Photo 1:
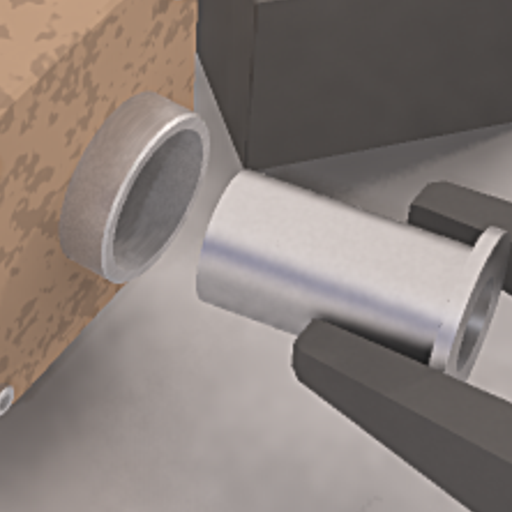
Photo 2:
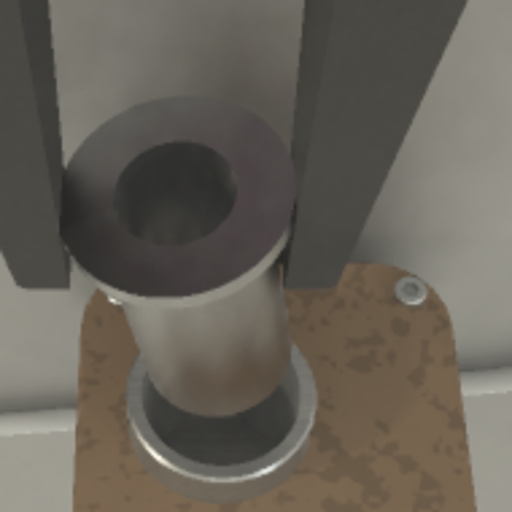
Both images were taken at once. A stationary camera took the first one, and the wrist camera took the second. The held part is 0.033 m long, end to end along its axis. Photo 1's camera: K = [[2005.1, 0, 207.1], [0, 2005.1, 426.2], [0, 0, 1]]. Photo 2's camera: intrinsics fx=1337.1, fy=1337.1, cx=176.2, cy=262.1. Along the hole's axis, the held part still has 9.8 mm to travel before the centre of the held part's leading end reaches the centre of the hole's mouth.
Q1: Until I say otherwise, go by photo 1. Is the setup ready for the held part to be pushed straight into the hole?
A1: No. Tilt the held part's tail end 8° down in the image and 4° closer to the camera, pivoting on its leading end. Shift the held part 1 mm closer to the camera. Then push it straight in.
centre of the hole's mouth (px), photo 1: [158, 200]
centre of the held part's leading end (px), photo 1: [226, 235]
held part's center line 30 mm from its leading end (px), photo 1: [450, 315]
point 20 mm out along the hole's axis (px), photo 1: [292, 271]
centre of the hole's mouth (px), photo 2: [221, 392]
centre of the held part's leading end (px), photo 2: [217, 348]
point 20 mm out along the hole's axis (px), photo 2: [226, 309]
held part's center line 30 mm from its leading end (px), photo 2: [179, 210]
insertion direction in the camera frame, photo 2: [0.00, 0.54, 0.84]
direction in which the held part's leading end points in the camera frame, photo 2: [0.15, 0.51, 0.85]
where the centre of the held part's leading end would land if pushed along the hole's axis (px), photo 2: [215, 387]
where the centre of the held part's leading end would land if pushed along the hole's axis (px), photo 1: [161, 201]
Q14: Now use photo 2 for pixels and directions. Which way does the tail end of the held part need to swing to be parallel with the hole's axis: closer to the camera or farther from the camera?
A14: farther
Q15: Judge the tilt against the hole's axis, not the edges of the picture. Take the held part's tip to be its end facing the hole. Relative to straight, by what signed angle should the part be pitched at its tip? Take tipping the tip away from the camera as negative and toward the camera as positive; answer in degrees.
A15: +2°
